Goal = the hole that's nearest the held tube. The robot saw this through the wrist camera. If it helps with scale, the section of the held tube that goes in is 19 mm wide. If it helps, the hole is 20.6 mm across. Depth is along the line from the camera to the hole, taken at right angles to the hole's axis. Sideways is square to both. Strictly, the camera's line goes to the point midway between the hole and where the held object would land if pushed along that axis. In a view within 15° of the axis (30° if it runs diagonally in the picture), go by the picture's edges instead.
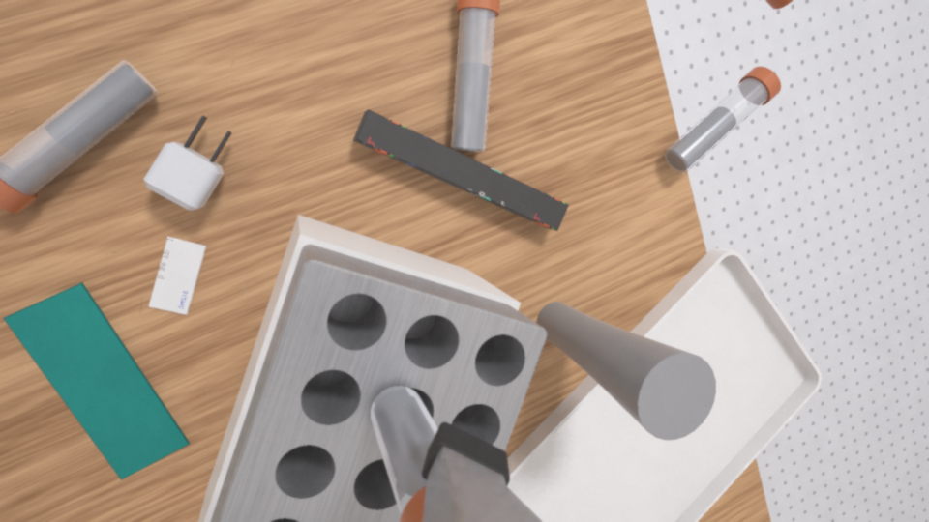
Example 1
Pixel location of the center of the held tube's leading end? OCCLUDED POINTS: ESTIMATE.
(396, 410)
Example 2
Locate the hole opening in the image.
(406, 414)
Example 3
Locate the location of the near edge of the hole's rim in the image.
(396, 390)
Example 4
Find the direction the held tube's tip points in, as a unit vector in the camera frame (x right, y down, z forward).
[-0.28, -0.12, 0.95]
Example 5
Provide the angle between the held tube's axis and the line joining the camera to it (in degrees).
24 degrees
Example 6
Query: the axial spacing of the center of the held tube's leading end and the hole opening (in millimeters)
2.1 mm
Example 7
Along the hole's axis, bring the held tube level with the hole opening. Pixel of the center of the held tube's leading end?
(395, 407)
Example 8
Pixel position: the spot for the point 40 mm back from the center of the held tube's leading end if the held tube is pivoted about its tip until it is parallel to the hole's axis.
(420, 467)
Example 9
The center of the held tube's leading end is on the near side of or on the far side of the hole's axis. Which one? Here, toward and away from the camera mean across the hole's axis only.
near side
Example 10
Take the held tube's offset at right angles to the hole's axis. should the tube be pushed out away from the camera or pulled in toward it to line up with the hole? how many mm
pushed out away from the camera, 4.2 mm
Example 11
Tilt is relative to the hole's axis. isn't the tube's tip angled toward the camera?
no
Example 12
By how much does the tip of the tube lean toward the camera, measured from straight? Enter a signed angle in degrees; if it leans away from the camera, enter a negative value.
-3°
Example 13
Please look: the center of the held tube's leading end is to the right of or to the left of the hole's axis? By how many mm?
left, 2.8 mm
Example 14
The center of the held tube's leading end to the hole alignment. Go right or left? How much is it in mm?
right, 2.8 mm
